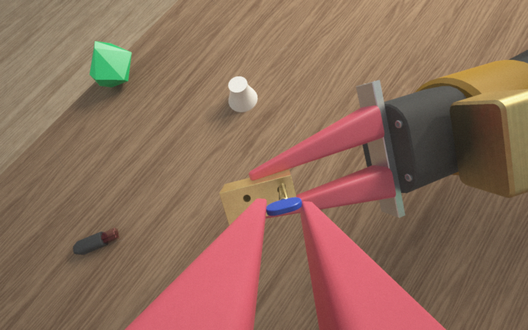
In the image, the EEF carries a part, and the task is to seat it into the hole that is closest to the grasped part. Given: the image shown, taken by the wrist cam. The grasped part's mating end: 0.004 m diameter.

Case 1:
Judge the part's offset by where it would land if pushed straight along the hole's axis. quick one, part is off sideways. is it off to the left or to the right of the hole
to the right
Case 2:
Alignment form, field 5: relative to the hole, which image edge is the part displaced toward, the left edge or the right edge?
Right edge
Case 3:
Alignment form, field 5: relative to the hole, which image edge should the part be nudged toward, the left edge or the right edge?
Left edge
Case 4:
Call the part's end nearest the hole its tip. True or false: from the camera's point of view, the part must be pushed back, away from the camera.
True
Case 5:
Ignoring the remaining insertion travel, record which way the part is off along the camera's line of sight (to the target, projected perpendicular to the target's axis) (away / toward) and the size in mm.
Toward, 2.9 mm
